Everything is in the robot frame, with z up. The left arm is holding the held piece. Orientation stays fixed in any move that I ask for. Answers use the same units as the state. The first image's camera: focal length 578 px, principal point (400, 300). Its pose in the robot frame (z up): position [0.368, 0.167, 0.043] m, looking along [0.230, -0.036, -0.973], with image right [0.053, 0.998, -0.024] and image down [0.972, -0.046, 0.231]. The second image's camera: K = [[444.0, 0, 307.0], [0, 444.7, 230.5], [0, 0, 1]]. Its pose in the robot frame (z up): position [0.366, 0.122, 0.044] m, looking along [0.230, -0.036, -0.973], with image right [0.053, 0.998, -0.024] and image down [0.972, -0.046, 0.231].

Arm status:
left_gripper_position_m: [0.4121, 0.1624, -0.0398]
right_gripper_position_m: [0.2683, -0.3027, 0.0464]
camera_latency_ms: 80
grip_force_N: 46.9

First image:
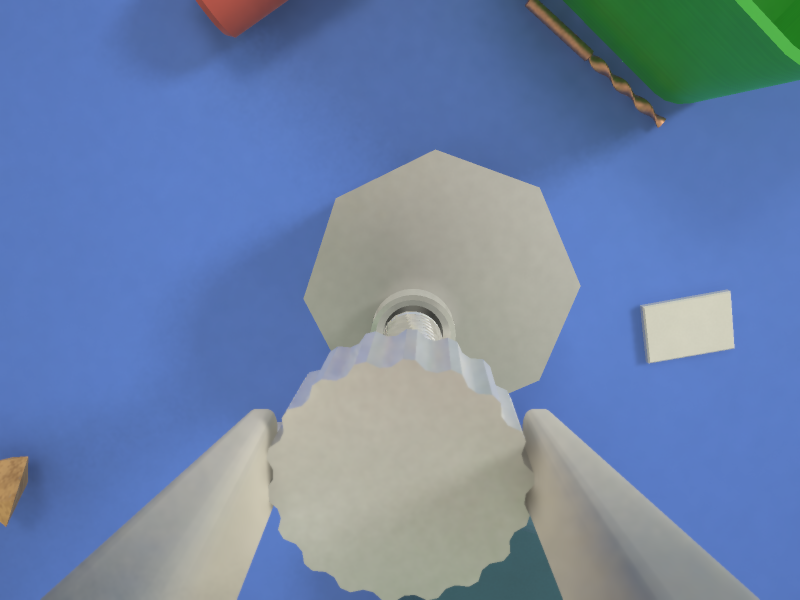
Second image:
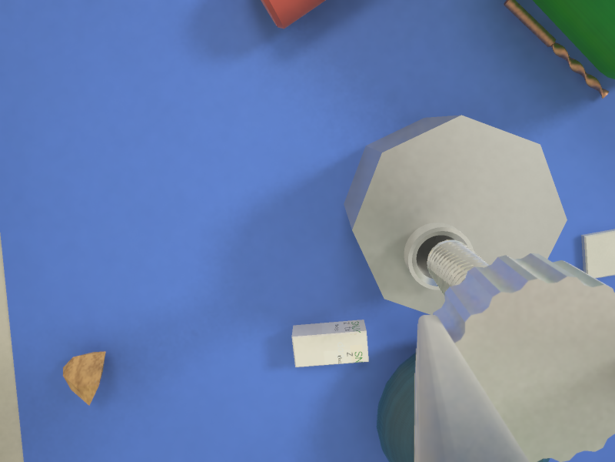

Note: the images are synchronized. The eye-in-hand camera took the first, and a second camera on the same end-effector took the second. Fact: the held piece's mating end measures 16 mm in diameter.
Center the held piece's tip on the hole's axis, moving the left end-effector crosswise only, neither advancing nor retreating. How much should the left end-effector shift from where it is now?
[0.0025, 0.0000, 0.0000]
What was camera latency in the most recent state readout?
80 ms
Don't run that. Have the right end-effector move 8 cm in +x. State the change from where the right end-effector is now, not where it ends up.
[0.0800, 0.0000, 0.0000]
